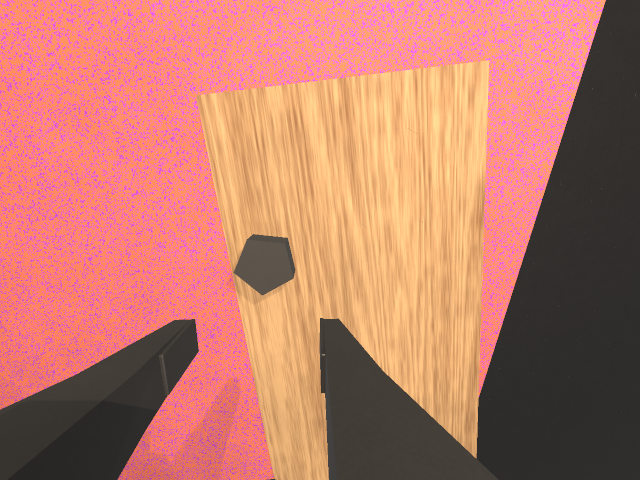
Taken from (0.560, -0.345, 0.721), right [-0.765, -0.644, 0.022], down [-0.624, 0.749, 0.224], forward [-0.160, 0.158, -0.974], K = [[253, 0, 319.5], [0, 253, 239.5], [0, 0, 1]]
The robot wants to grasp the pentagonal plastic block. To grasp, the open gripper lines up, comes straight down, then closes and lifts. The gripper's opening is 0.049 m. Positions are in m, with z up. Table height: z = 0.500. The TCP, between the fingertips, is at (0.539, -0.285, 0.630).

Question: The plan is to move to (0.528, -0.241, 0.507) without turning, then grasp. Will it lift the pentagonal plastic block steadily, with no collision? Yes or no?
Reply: No

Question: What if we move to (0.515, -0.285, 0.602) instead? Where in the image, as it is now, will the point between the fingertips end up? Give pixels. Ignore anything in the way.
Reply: (307, 329)

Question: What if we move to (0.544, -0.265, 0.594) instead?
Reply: (244, 316)
